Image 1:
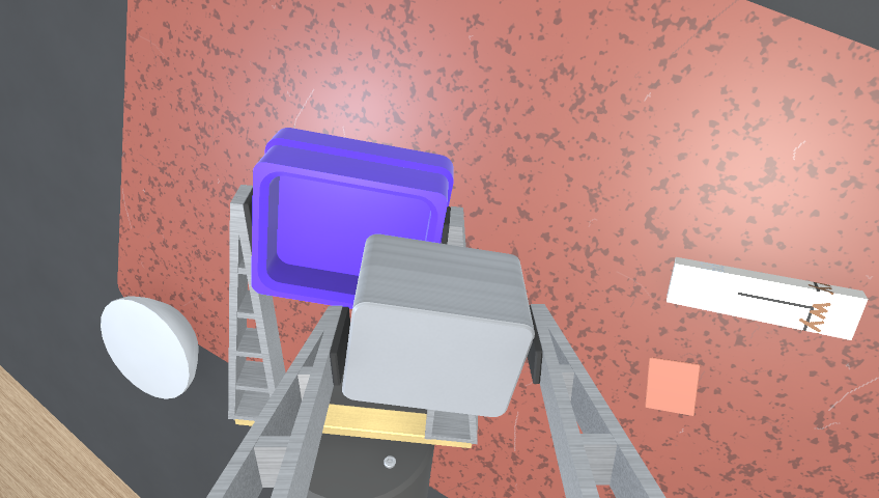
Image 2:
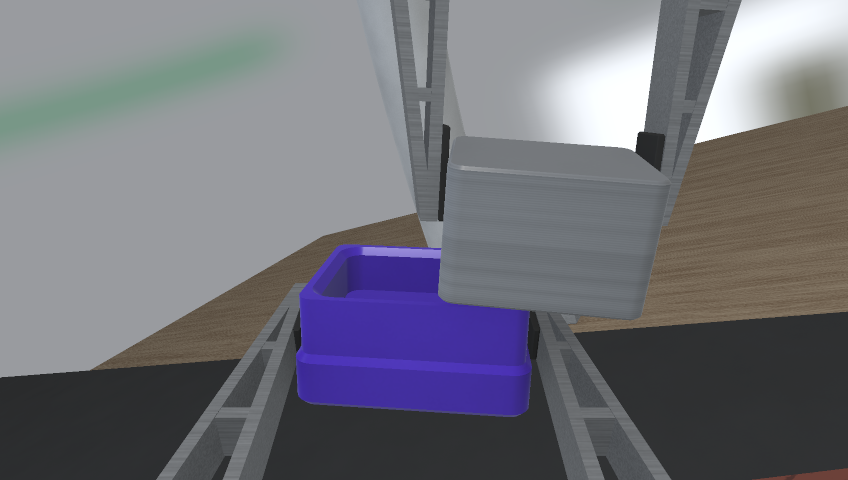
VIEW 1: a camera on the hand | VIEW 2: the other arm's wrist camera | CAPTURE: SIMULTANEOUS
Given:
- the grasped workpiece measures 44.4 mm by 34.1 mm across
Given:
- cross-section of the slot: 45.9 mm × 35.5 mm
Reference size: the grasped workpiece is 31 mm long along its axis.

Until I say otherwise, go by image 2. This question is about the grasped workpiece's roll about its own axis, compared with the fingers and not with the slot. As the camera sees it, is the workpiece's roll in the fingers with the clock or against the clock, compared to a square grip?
with the clock

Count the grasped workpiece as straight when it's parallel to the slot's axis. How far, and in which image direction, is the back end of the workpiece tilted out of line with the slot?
3° to the right

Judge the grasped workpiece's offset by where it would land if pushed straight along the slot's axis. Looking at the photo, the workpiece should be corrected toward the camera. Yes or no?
No

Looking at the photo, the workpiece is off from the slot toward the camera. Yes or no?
Yes

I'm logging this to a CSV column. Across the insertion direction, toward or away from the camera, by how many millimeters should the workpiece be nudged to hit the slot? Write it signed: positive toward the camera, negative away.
-7.8

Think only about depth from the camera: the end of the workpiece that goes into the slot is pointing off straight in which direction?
Away from the camera

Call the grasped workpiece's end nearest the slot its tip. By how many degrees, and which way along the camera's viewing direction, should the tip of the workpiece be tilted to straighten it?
4° toward the camera

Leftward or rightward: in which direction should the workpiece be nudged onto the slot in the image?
Leftward

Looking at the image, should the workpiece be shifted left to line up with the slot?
Yes

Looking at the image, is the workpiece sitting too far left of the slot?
No
